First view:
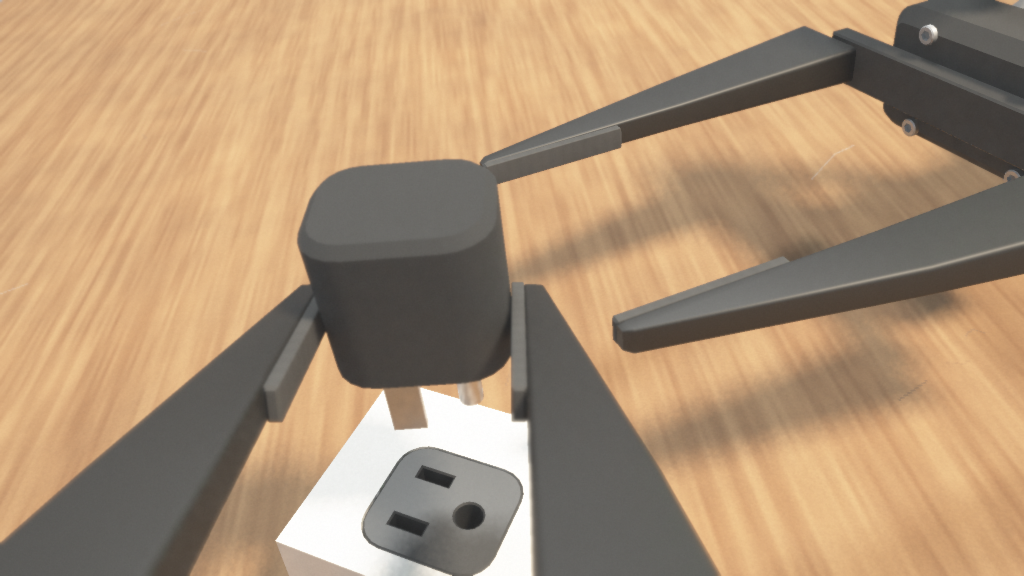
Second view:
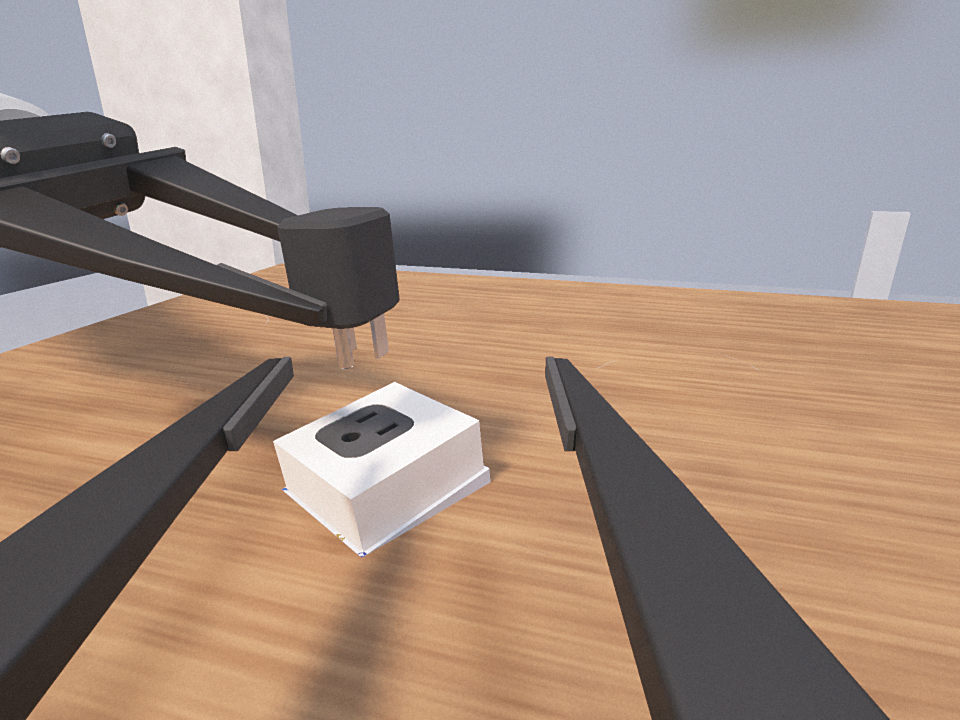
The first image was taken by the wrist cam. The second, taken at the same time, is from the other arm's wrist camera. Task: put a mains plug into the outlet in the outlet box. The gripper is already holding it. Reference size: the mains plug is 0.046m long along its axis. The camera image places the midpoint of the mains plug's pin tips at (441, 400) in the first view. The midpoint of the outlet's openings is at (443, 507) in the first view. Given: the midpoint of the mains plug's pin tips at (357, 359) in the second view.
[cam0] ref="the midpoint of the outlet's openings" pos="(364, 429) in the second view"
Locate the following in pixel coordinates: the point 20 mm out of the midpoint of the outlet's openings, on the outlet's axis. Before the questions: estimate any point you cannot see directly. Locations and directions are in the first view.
(434, 445)
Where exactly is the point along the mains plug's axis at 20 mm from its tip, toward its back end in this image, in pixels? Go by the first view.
(424, 323)
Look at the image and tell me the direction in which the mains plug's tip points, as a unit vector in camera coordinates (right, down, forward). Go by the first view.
[0.09, 0.76, 0.64]
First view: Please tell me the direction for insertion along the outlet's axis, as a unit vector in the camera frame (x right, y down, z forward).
[0.03, 0.77, 0.64]
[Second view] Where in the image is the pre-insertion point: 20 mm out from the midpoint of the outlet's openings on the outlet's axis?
(354, 378)
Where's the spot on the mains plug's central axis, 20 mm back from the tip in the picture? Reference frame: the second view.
(348, 300)
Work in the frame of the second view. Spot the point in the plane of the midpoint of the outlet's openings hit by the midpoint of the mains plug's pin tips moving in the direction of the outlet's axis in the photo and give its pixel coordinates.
(371, 433)
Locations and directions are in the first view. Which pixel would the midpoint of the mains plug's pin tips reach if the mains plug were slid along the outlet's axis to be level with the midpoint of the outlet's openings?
(453, 490)
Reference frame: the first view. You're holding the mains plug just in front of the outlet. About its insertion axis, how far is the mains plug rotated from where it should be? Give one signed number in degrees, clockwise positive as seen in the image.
-22°
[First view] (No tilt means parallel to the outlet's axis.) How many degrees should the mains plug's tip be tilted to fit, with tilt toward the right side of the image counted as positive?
-3°
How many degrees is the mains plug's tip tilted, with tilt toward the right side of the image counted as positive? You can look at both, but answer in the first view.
3°
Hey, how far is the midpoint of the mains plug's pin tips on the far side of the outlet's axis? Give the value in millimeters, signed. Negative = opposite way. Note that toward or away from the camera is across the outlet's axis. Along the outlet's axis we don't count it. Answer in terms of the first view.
3.7
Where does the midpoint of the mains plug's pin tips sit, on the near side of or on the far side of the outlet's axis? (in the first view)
Far side
